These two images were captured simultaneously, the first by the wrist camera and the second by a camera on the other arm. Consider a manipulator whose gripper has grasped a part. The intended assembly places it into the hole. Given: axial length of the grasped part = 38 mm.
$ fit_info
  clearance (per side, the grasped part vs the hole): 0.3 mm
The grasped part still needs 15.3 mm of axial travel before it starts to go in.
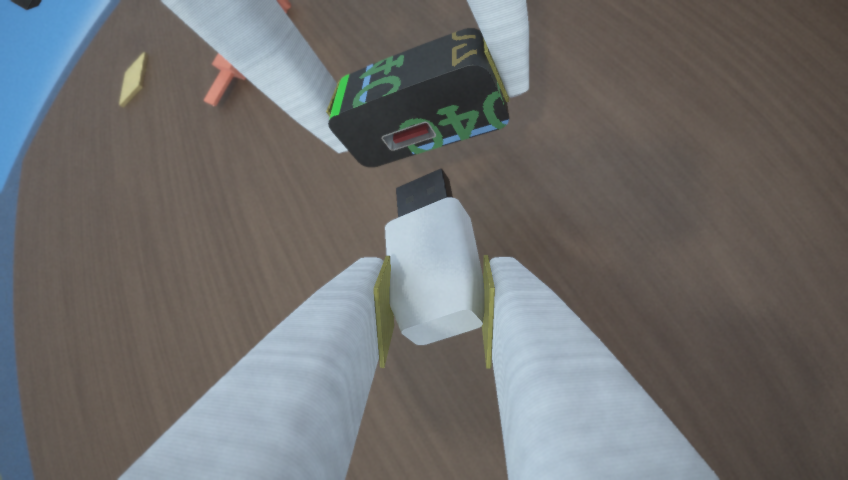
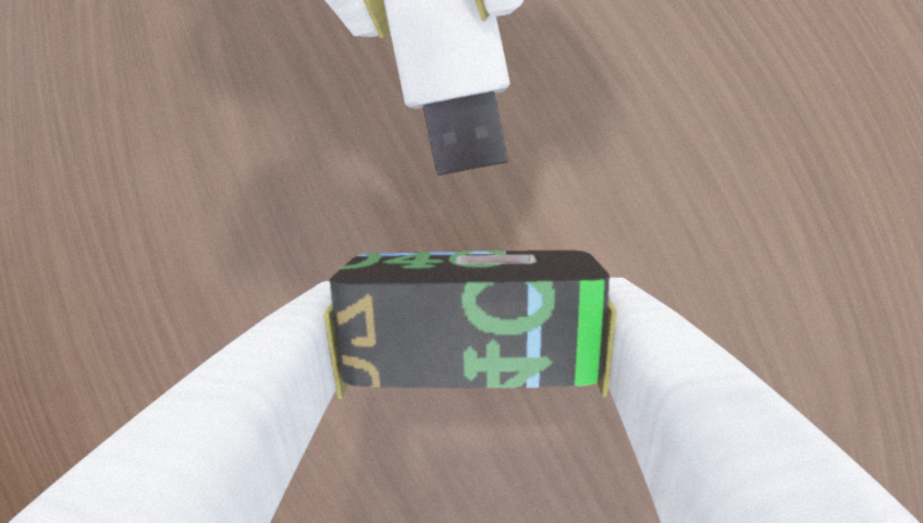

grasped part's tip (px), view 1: (422, 183)
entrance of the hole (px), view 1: (408, 136)
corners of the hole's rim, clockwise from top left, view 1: (382, 137), (426, 122), (435, 135), (391, 149)
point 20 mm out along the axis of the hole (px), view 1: (403, 197)
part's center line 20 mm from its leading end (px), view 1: (431, 251)
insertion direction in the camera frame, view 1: [0.04, -0.84, 0.54]
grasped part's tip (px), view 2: (472, 168)
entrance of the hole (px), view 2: (495, 259)
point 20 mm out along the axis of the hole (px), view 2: (493, 139)
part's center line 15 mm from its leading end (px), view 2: (455, 81)
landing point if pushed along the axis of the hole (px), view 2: (474, 256)
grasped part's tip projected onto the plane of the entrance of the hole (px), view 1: (424, 137)
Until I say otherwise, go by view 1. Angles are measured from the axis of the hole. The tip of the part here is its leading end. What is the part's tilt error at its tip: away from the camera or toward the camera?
The tip is off by 6° away from the camera.
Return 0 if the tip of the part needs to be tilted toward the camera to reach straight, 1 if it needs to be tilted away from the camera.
0
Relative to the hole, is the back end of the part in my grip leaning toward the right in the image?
Yes
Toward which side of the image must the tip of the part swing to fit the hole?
Right
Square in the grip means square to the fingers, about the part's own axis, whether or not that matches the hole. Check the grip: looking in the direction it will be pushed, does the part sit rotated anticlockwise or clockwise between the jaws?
It sits rotated anticlockwise between the jaws.
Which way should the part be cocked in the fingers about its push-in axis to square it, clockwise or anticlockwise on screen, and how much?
clockwise, 24°
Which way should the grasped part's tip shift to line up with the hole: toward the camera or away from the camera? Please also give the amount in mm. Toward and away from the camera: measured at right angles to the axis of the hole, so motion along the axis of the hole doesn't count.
0 mm
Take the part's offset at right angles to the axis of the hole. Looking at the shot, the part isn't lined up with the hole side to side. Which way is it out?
Right
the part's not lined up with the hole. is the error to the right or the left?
to the right
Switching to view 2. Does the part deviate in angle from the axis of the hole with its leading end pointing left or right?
right
